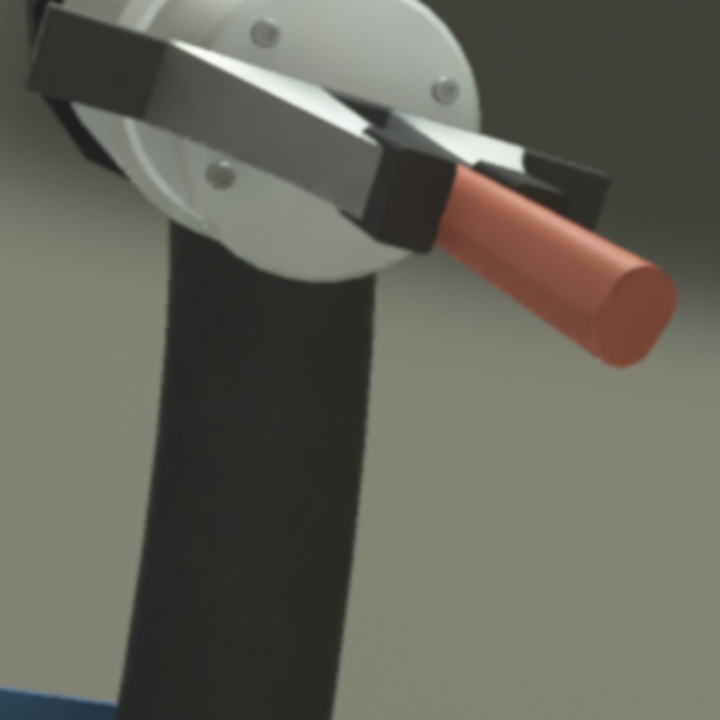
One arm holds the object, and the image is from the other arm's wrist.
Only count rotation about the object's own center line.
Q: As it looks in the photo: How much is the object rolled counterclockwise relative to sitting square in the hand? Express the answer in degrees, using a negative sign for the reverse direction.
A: -15
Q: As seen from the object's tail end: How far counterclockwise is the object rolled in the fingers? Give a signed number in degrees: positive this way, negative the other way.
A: +15
